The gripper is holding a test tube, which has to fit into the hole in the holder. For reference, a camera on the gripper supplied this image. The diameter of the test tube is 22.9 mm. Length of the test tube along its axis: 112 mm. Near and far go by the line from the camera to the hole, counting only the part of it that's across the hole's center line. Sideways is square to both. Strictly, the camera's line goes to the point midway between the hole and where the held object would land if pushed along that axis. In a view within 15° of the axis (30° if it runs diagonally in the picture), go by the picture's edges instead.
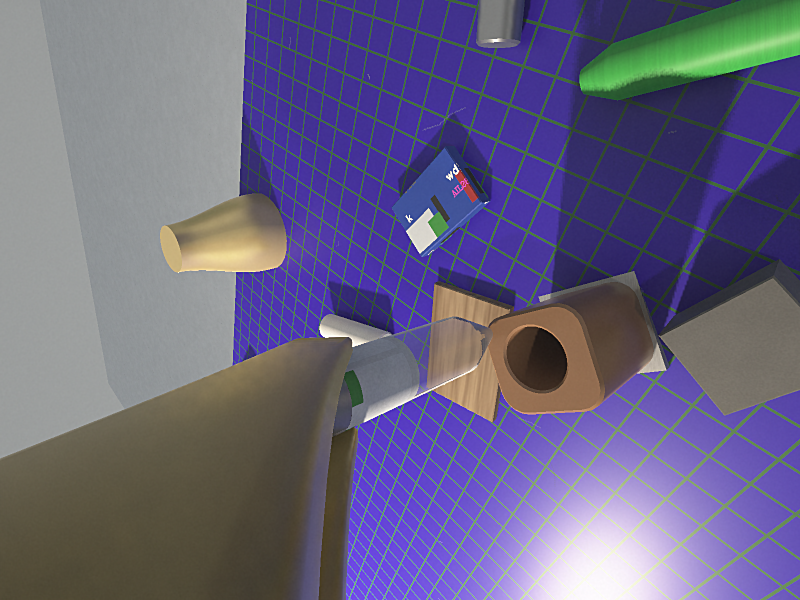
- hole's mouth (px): (534, 359)
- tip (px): (487, 333)
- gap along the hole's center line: 2.7 mm
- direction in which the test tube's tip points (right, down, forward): [0.70, -0.17, 0.69]

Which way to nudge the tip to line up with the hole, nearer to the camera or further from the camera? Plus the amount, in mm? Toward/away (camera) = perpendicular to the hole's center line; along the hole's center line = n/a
nearer, 13.4 mm

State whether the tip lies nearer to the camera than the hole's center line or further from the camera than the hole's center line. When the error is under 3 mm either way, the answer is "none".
further
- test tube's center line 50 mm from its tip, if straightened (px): (405, 365)
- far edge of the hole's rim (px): (509, 369)
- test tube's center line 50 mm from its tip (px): (406, 364)
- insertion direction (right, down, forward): [0.70, -0.17, 0.69]
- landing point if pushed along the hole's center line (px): (490, 332)
